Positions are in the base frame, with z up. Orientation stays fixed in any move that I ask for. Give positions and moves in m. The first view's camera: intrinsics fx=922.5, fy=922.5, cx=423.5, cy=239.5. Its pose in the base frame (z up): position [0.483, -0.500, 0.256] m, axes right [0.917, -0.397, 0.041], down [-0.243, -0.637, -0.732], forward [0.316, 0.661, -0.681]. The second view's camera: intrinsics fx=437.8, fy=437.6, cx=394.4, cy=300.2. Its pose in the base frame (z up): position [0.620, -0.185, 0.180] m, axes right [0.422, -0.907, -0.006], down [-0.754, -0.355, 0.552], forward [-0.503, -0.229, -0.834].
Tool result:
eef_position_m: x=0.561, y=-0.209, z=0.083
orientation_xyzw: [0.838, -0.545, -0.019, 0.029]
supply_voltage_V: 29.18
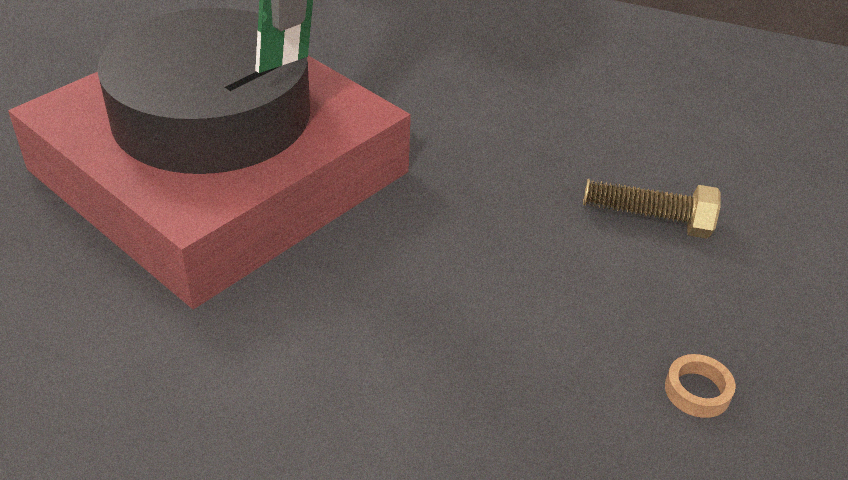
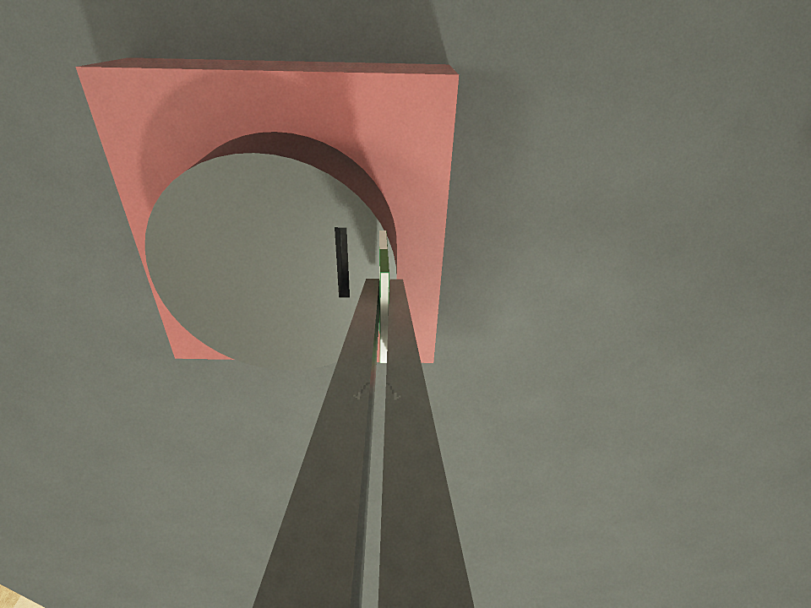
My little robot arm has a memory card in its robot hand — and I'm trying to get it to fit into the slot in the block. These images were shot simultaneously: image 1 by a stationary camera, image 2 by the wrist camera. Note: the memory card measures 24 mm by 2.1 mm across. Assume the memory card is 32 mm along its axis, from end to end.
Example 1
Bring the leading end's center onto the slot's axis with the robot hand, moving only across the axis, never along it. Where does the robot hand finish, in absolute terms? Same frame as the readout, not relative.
x=0.552, y=-0.199, z=0.083
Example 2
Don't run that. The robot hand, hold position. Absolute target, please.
x=0.561, y=-0.209, z=0.083
